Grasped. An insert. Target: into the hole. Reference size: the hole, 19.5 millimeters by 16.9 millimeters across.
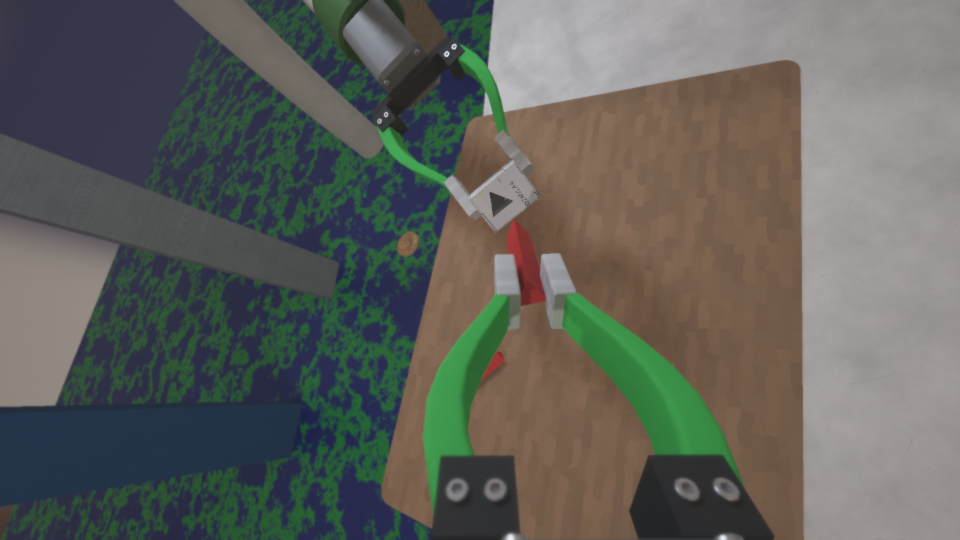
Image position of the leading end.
(516, 230)

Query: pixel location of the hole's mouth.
(498, 203)

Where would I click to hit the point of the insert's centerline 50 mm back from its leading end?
(524, 267)

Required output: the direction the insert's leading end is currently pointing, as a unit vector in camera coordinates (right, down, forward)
[0.01, -0.49, 0.87]

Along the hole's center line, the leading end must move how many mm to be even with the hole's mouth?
Hard to tell when looking along the axis: probably 22 to 50 mm. A side view would help.

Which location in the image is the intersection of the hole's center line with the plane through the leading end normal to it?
(500, 210)

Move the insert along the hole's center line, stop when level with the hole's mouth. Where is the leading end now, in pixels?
(513, 221)

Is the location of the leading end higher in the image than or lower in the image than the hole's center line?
Lower

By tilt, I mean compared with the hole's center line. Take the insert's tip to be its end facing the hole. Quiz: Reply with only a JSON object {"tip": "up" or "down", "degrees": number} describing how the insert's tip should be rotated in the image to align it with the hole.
{"tip": "down", "degrees": 12}

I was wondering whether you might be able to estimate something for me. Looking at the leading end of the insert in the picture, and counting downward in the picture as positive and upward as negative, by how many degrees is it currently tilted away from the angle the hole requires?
-12°

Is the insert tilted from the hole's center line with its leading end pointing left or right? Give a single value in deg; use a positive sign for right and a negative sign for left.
-1

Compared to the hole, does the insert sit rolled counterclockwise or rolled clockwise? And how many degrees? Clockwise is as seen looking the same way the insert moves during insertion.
Clockwise, 26°

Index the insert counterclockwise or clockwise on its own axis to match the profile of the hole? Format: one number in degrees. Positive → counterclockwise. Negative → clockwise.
26
